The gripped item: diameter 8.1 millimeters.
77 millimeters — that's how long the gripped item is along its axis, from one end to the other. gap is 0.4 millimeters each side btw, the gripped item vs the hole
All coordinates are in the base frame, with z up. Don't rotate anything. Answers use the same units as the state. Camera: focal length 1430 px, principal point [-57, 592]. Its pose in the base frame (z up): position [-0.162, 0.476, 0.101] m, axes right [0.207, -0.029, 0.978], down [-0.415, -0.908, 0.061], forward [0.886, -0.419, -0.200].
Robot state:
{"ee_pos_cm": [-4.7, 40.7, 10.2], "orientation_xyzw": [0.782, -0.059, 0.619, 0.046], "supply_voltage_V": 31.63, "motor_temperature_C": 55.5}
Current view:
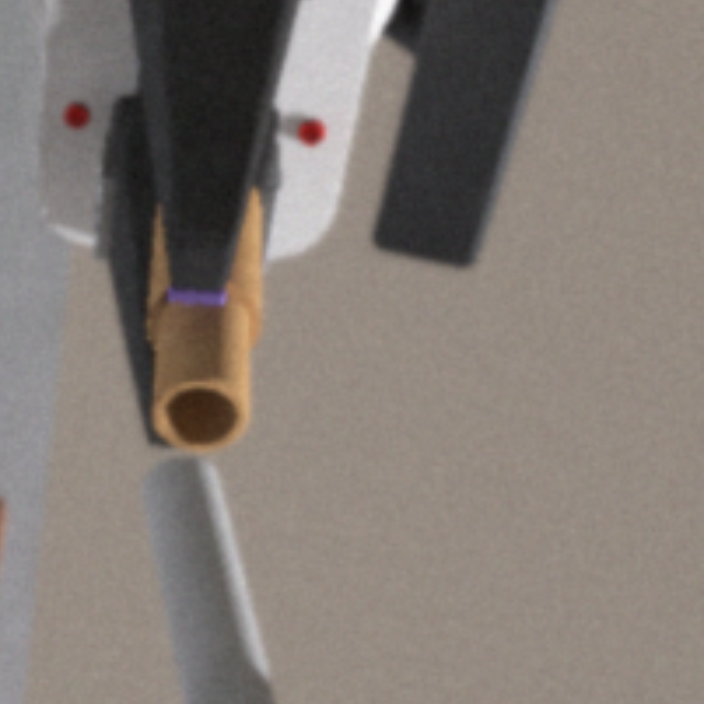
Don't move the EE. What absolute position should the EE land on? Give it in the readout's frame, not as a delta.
[-4.7, 40.7, 10.2]
